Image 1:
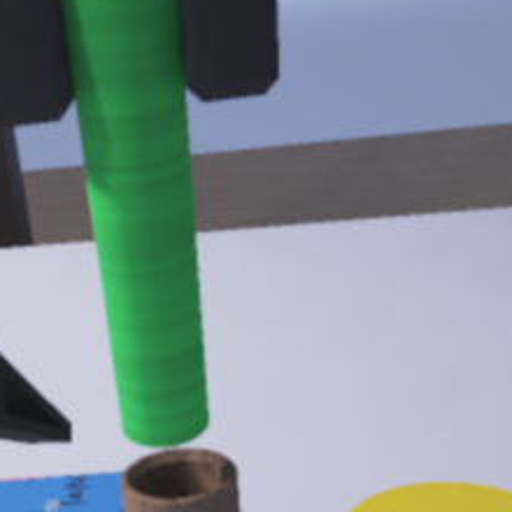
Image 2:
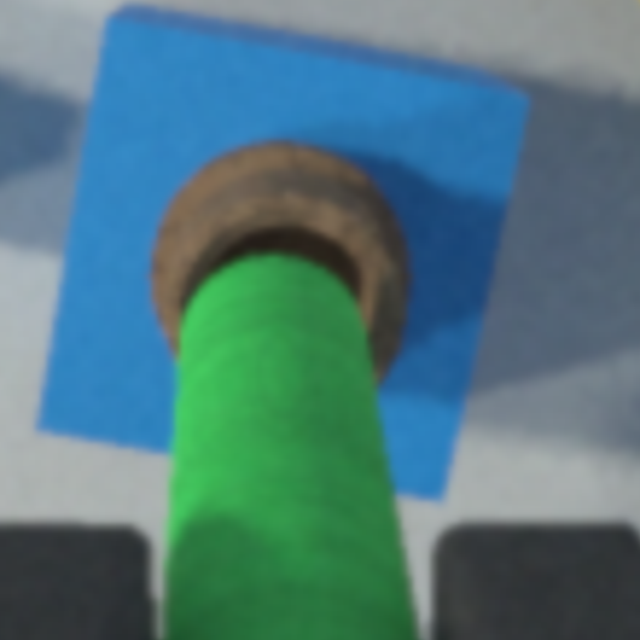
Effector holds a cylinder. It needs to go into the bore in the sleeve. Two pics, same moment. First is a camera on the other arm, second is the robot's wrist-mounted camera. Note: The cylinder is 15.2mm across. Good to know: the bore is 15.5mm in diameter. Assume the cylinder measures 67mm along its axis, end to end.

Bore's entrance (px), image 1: (178, 473)
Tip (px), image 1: (165, 423)
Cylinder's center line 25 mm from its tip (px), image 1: (150, 287)
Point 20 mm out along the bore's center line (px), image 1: (167, 367)
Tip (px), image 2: (273, 345)
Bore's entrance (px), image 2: (285, 314)
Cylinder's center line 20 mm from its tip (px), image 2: (278, 442)
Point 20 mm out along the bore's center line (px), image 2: (293, 367)
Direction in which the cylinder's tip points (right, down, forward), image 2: [0.00, -0.32, 0.95]
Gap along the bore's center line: 10.1 mm
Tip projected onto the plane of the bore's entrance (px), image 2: (270, 320)
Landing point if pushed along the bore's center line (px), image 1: (170, 475)
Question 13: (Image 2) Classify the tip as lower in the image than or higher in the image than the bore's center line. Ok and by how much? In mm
0.5 mm lower
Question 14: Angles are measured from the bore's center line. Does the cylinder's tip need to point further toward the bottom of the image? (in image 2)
Yes
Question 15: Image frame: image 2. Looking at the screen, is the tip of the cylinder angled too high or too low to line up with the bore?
Too high
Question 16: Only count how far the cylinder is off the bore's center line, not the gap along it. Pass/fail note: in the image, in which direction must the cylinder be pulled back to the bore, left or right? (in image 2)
Right
